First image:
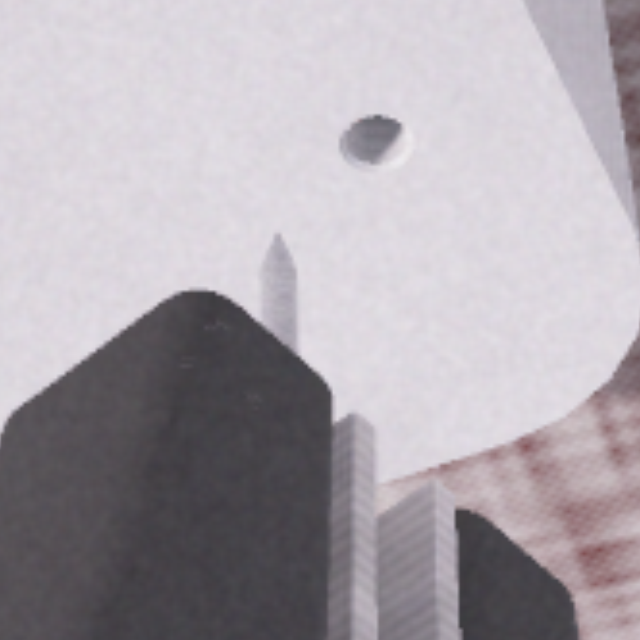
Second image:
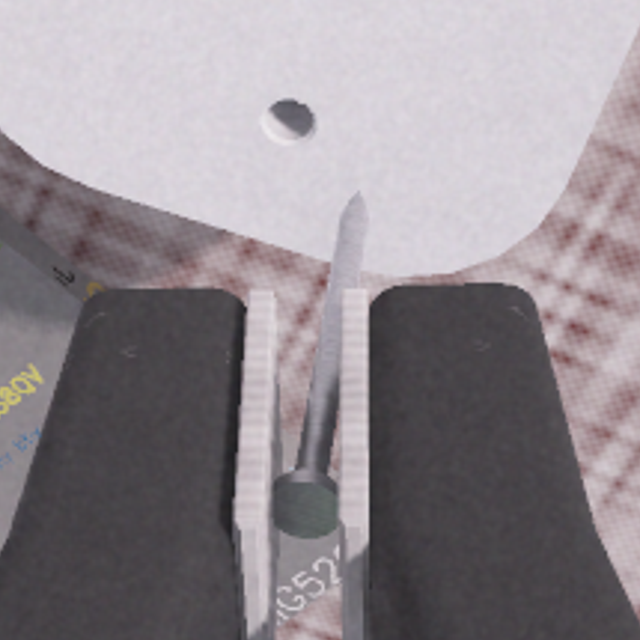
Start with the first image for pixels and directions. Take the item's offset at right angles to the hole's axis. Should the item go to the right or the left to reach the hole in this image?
The right

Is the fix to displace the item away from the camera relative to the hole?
Yes

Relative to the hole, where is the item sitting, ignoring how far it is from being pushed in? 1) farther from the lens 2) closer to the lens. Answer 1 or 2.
2
